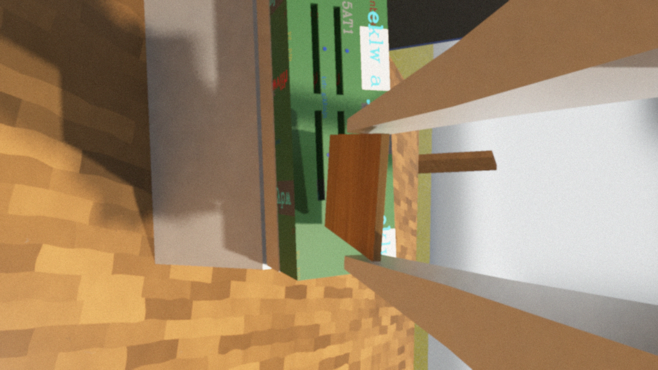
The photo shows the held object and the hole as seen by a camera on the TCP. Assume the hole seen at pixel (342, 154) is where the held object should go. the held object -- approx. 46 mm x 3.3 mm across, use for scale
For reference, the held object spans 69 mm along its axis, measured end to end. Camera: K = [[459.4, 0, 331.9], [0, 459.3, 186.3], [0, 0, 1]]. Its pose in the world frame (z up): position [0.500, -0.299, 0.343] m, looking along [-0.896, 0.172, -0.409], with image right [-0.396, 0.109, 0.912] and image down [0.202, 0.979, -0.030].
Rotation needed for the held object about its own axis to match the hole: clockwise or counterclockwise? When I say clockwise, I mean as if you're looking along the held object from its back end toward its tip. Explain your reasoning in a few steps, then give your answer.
Across its tip, its midline runs from (327, 226) to (332, 134)
Matched to the hole, that would run from (330, 226) to (330, 134)
So it's rolled about 4° clockwise
Answer: Counterclockwise
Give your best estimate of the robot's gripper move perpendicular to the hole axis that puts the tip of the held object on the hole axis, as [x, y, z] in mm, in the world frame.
[-10.7, -11.9, 7.6]
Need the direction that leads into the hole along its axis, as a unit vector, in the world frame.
[-0.66, 0.12, -0.74]
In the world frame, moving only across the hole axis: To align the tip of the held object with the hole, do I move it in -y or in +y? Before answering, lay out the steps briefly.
Move down in the image ≈ -12.7 mm, along [0.12, 0.99, 0.05]
Move away from the camera ≈ 12.3 mm, along [-0.74, 0.06, 0.67]
y: -12.7 × 0.99 + 12.3 × 0.06 = -11.8 mm
Answer: -y
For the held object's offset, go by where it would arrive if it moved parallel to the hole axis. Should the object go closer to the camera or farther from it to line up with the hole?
Farther
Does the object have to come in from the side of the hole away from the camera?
No
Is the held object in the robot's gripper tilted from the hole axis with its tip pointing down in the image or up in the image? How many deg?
Up, 5°
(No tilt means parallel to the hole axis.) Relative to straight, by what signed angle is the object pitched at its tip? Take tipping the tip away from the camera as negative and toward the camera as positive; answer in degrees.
-9°
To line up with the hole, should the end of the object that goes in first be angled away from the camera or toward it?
toward
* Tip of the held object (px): (330, 181)
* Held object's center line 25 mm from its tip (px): (344, 186)
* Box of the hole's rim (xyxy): [337, 110, 347, 199]
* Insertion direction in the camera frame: [-0.40, 0.00, 0.91]
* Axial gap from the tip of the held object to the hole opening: 8.8 mm
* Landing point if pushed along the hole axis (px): (323, 181)
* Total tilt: 10°
